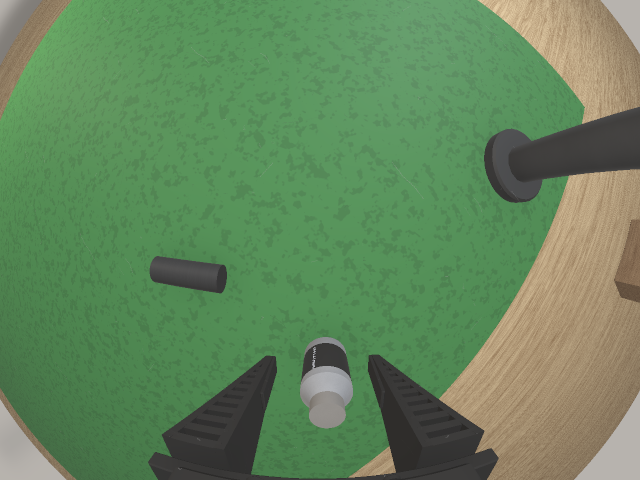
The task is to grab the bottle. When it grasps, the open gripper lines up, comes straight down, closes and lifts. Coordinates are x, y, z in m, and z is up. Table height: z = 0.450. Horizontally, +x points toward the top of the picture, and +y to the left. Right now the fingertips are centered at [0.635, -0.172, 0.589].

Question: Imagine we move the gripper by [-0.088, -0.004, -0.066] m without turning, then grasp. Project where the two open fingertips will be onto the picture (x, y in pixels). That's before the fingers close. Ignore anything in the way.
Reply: [298, 408] and [353, 407]

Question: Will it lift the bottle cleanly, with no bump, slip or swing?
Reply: No.
